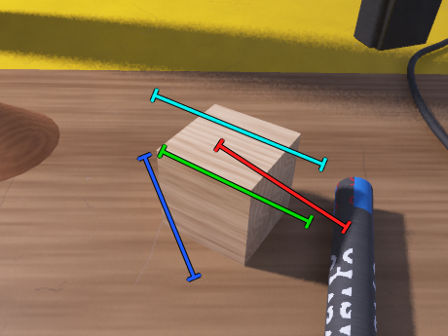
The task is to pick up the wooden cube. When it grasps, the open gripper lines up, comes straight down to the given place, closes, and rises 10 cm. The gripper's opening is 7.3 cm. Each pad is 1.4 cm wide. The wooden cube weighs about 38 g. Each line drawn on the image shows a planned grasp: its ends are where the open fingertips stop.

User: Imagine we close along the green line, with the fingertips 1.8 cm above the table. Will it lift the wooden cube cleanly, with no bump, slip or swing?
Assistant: Yes.
